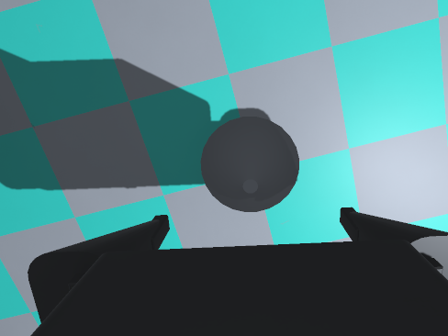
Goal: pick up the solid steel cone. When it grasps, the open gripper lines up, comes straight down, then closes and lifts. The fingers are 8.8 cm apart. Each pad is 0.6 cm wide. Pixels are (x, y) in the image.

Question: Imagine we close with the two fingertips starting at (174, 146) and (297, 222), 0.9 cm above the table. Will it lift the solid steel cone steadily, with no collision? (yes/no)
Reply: no
